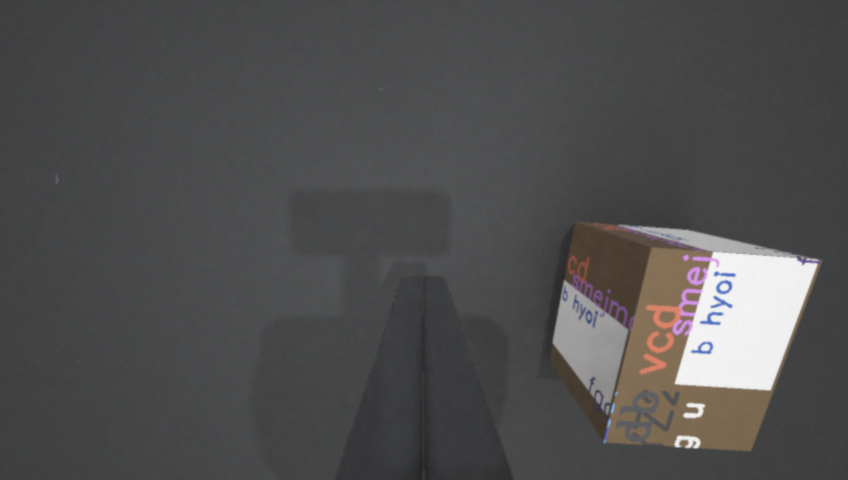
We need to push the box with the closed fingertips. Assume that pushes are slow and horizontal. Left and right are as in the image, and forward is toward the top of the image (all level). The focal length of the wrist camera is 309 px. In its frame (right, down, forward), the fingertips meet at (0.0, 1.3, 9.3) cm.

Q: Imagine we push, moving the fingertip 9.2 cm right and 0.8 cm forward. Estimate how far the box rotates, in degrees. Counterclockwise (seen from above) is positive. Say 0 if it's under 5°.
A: -45
